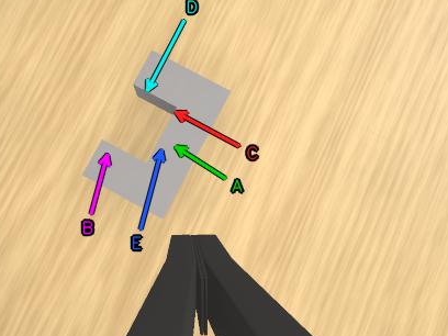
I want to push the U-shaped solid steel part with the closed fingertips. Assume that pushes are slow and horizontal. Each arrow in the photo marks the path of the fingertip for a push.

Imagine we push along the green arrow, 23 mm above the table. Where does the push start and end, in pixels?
From (224, 178) to (176, 147)

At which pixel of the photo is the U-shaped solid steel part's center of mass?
(163, 138)

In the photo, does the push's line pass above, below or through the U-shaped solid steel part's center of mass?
Through it

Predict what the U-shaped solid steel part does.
It slides along with almost no turn.
